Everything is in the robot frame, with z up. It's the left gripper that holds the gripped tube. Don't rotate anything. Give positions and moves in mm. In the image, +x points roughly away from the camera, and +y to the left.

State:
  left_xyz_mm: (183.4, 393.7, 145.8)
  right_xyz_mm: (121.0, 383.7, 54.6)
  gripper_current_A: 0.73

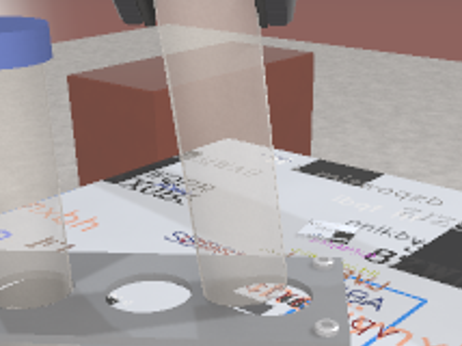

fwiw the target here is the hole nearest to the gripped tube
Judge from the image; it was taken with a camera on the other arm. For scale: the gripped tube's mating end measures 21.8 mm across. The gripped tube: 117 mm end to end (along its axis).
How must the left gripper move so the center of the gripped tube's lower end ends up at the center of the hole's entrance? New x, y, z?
(182.7, 387.8, 144.5)
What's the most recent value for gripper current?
0.73 A
